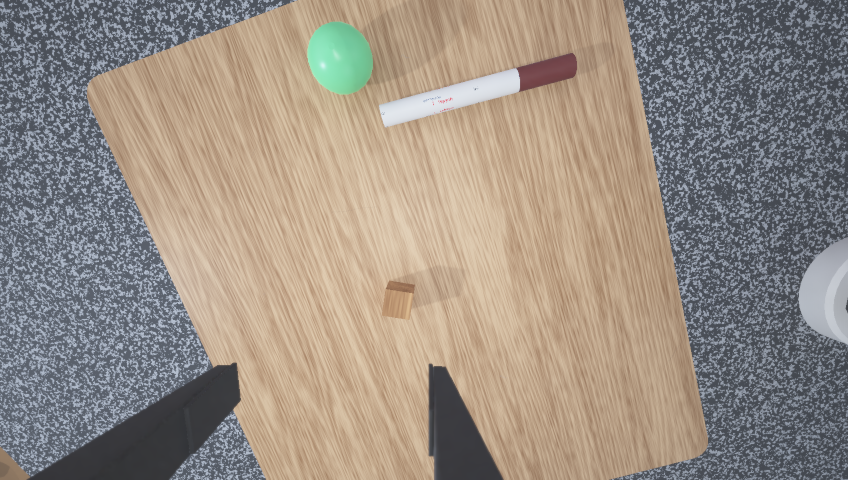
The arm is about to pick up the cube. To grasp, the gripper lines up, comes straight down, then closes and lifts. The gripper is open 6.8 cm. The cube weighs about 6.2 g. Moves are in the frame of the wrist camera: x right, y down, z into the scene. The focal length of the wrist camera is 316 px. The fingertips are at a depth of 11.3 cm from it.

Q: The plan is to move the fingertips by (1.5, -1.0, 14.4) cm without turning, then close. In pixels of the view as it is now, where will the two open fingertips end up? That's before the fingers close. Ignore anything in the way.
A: (360, 290) and (444, 290)

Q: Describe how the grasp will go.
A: It's held firmly, and lifts cleanly.
